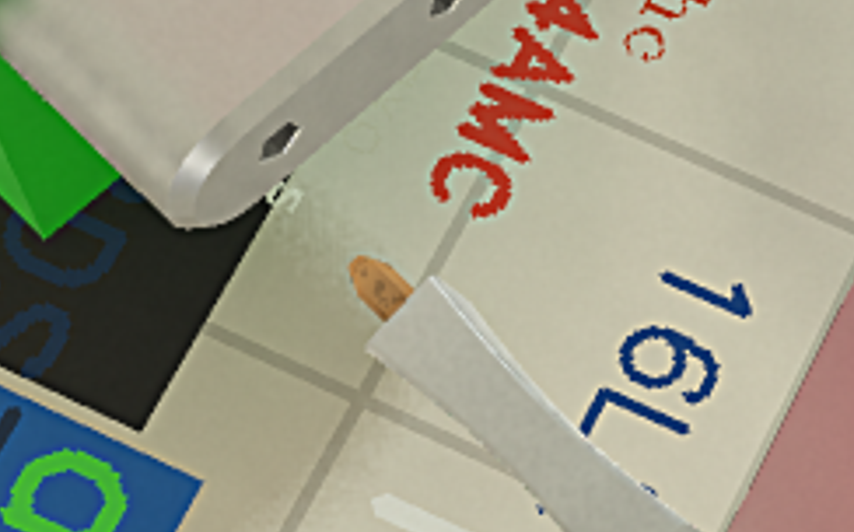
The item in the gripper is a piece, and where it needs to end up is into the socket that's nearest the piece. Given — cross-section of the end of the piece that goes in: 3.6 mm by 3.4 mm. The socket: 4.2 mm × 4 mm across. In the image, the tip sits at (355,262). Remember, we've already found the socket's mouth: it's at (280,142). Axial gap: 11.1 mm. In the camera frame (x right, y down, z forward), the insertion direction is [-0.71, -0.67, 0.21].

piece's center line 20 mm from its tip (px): (521,428)
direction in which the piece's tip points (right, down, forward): [-0.68, -0.67, 0.29]
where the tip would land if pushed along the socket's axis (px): (261,172)
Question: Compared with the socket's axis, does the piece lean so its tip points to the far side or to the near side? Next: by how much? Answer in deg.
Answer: far side, 5 deg
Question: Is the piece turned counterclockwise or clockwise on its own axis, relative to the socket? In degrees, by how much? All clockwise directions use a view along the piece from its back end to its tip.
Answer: Hard to tell from this view: somewhere between 4 deg clockwise and 33 deg counterclockwise. A closer look or another angle would help.
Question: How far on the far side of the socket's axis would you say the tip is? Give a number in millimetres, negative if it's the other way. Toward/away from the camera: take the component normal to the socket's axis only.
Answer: 1.5
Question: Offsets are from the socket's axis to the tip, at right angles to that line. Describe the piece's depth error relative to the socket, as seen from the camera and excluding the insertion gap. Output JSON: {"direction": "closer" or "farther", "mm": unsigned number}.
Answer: {"direction": "farther", "mm": 1.5}
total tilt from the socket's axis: 5 deg
